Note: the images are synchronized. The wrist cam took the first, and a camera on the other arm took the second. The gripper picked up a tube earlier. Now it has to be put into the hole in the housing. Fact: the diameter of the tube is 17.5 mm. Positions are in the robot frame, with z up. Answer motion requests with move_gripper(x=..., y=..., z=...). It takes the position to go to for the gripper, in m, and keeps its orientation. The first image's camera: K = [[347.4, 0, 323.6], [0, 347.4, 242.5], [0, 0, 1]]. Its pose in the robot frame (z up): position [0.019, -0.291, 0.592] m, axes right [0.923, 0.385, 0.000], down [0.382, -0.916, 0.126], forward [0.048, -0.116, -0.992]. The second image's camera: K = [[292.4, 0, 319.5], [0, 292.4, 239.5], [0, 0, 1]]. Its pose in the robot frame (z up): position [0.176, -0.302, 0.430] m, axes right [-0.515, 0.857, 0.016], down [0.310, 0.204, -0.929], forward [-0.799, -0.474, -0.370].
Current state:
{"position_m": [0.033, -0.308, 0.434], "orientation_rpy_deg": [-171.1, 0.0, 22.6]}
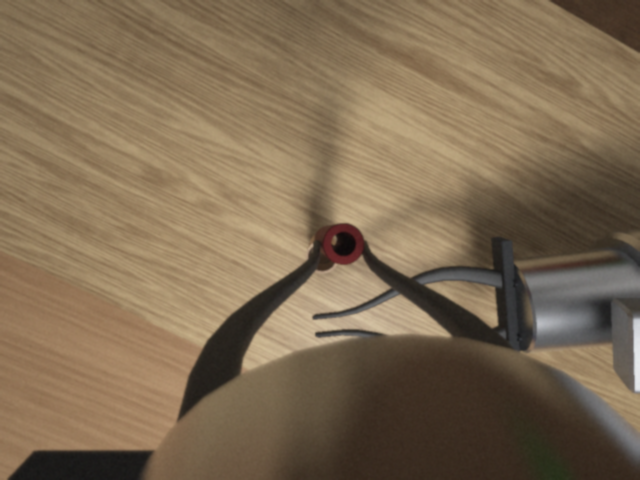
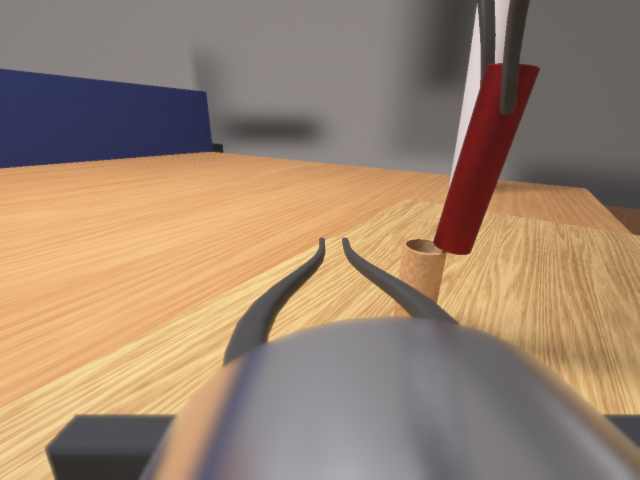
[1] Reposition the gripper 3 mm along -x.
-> move_gripper(x=0.030, y=-0.308, z=0.434)
